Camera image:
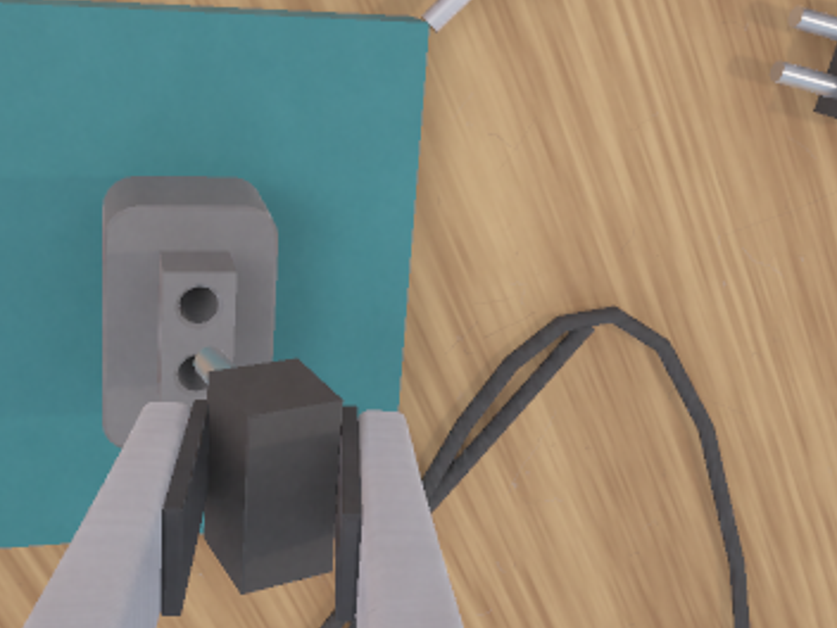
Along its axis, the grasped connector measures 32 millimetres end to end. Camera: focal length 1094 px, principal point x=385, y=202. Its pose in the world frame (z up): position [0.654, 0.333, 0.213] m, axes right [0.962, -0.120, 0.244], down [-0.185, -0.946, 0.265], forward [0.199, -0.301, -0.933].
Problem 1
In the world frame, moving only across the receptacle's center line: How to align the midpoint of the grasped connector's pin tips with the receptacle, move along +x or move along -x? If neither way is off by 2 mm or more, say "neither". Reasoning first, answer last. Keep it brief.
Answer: Move right ≈ 0.4 mm, along [1.00, 0.02, 0.00]
Move to the far side ≈ -2.9 mm, along [0.02, -1.00, 0.00]
x: 0.4 × 1.0 + -2.9 × 0.02 = 0.3 mm
Final answer: neither
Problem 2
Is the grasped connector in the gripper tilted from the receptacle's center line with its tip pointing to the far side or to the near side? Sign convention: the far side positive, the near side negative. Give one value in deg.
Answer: -3
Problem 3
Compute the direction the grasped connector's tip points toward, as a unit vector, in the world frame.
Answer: [-0.25, 0.05, -0.97]
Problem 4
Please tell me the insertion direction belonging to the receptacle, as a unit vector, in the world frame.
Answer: [0.00, 0.00, -1.00]
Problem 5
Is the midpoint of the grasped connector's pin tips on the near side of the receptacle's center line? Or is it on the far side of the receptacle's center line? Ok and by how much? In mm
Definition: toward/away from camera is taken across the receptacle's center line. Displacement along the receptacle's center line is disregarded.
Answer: 2.9 mm to the far side
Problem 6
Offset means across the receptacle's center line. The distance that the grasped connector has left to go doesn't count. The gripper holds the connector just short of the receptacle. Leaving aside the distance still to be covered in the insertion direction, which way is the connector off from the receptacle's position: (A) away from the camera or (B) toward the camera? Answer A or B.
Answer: A
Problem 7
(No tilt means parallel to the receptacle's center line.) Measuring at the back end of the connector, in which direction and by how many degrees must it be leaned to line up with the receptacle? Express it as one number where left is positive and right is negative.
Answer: +14°
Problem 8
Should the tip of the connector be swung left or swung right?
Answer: It should be swung right.
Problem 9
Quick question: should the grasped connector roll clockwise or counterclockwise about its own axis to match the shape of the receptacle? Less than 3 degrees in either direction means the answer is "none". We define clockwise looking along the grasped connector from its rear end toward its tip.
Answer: none
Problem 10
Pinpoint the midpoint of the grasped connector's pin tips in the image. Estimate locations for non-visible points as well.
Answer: x=208, y=397
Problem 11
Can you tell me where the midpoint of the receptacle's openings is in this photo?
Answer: x=198, y=341
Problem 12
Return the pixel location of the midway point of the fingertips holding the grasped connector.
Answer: x=274, y=447
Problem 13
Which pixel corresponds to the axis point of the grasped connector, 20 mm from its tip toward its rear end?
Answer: x=258, y=457
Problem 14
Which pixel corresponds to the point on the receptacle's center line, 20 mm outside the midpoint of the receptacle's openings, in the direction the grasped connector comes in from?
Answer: x=209, y=393
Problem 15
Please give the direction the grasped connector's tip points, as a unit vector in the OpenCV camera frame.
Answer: [-0.48, -0.26, 0.84]
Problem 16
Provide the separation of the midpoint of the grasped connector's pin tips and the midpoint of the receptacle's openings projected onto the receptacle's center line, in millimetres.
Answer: 15.2
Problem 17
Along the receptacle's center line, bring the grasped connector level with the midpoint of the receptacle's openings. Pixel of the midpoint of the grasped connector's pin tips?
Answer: x=199, y=357
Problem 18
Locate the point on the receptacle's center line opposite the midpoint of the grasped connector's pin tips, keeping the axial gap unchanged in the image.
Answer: x=206, y=379
